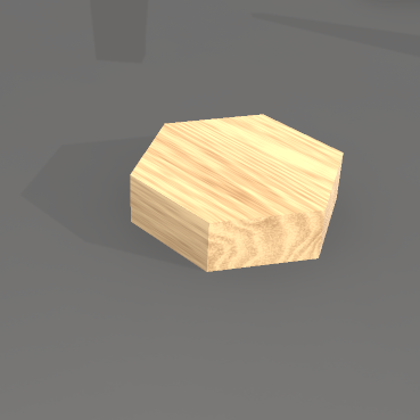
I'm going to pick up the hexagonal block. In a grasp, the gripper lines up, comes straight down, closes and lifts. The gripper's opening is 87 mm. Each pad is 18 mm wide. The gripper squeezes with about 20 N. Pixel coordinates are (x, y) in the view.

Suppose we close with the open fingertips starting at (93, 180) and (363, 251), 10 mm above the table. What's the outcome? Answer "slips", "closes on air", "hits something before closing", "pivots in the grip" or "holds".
holds
